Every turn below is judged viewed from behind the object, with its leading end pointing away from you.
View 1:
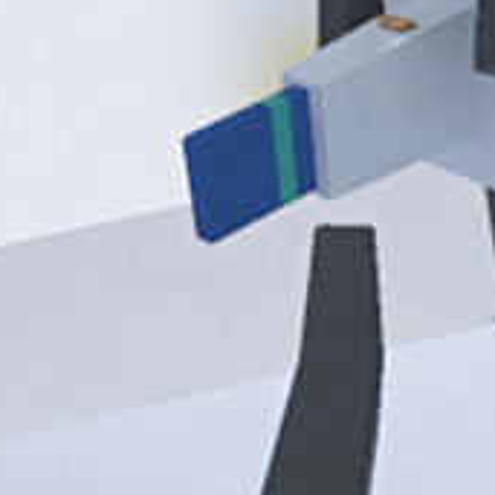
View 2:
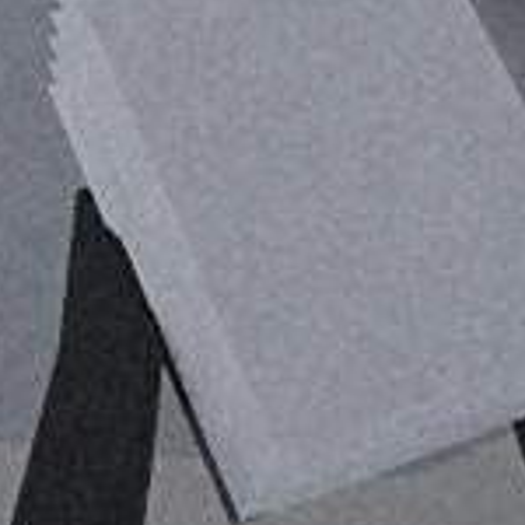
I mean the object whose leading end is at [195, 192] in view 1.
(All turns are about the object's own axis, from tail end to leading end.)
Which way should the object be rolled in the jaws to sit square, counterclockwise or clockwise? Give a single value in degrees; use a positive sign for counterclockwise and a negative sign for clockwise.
-21
